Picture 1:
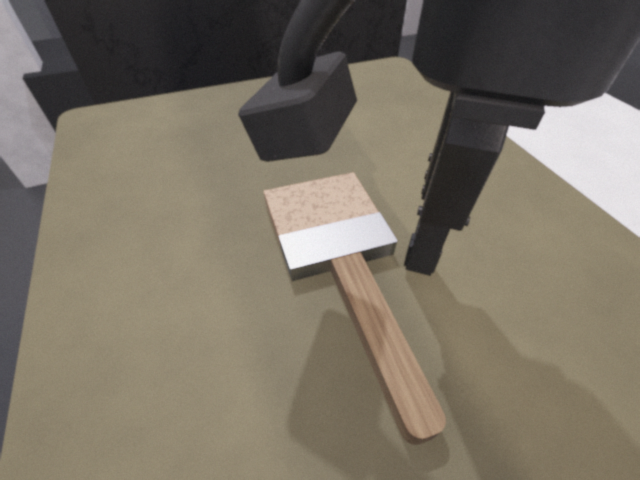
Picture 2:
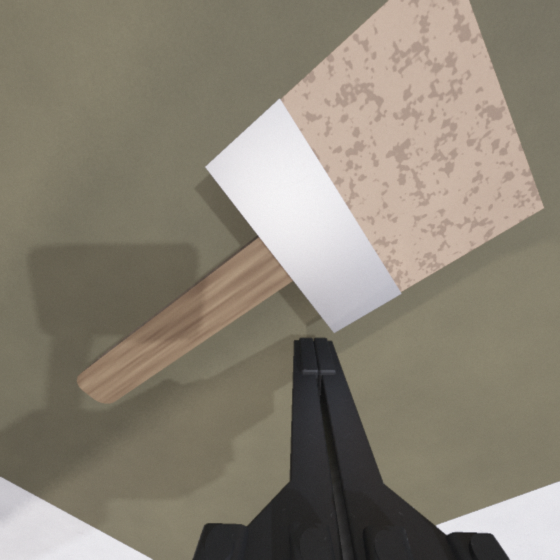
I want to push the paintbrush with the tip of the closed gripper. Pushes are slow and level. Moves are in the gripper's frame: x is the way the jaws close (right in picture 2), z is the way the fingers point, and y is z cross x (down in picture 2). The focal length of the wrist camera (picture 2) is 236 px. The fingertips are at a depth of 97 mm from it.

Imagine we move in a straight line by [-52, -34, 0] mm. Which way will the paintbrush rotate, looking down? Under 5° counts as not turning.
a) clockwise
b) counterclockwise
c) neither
a

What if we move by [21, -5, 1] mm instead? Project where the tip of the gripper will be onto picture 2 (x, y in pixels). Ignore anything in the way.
[364, 344]

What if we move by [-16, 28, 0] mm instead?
[274, 405]

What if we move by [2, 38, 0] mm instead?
[313, 422]
